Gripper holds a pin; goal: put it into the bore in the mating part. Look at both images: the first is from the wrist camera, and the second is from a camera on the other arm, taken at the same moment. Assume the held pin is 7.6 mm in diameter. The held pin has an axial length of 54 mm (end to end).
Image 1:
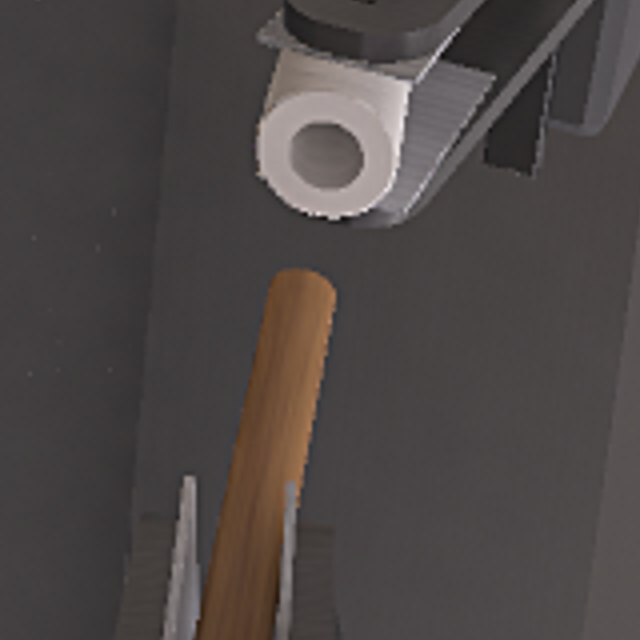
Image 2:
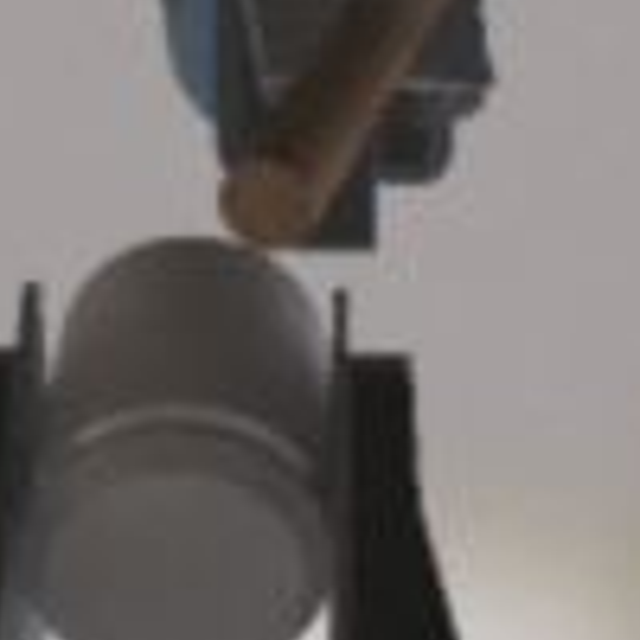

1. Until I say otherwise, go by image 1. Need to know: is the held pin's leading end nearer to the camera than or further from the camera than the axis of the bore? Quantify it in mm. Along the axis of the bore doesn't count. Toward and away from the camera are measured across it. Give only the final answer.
4.2 mm further
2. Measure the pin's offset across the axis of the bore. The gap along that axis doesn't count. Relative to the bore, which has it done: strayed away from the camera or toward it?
away
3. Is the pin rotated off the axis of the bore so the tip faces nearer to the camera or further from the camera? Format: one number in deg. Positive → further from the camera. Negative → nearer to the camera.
-15
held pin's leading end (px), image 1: [302, 291]
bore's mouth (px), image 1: [326, 156]
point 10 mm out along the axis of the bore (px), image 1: [316, 198]
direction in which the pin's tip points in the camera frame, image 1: [0.08, -0.86, 0.50]
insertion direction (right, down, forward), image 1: [0.02, -0.71, 0.70]
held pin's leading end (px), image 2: [265, 207]
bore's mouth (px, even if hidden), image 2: [195, 351]
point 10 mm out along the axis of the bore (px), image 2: [201, 283]
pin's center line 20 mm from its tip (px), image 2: [331, 103]
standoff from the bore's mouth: 23.0 mm
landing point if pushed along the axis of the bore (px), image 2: [260, 355]
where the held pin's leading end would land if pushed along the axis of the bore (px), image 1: [325, 187]
